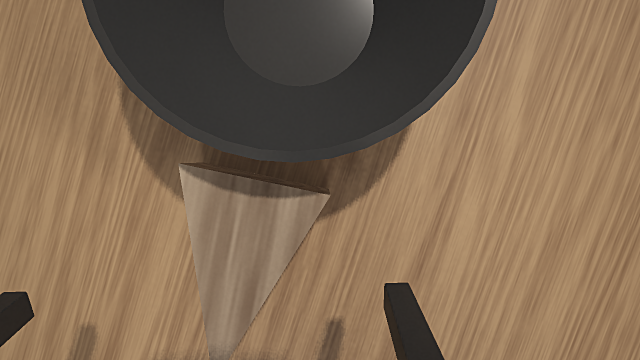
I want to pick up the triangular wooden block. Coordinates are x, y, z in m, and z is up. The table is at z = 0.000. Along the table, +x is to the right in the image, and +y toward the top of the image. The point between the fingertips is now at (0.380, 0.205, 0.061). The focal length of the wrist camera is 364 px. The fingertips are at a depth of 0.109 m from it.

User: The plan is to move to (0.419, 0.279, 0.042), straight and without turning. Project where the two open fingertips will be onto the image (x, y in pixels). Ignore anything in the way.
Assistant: (178, 70) and (489, 62)

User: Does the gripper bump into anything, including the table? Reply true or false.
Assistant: true
